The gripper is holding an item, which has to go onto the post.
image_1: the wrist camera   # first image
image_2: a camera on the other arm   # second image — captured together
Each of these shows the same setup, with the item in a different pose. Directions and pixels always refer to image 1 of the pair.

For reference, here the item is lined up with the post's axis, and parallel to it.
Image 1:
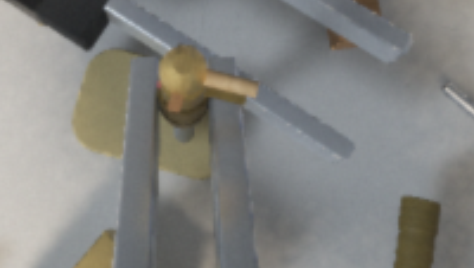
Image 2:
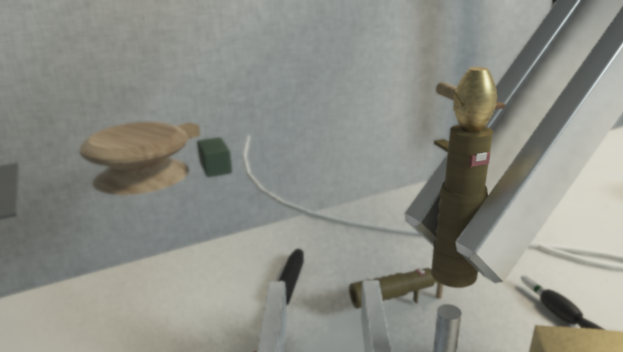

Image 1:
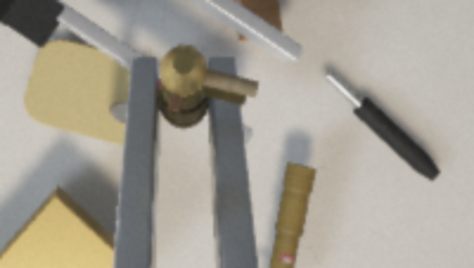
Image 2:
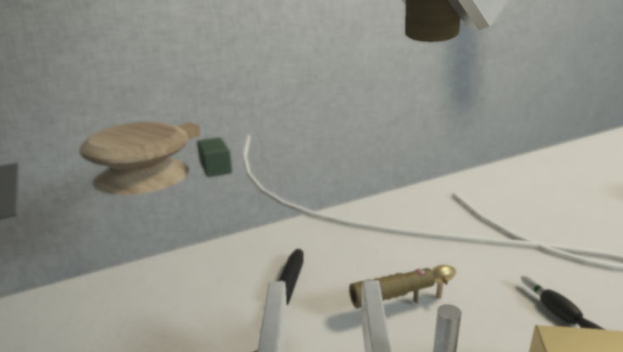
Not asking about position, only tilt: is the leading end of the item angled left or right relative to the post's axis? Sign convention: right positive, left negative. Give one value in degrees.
7

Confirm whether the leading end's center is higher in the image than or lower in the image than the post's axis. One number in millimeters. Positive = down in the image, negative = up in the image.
-3.4

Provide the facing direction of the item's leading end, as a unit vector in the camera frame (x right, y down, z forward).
[0.00, 0.34, 0.94]

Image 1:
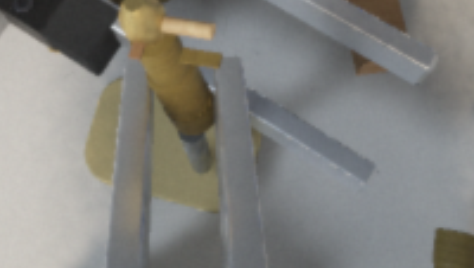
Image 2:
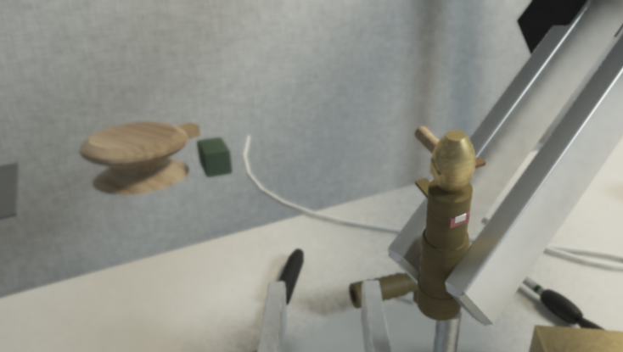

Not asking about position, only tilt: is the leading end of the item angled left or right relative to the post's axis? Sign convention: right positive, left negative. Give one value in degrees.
9

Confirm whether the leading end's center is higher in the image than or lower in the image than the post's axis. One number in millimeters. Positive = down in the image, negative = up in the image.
-3.2

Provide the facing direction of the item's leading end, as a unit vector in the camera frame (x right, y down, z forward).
[0.22, 0.56, 0.80]
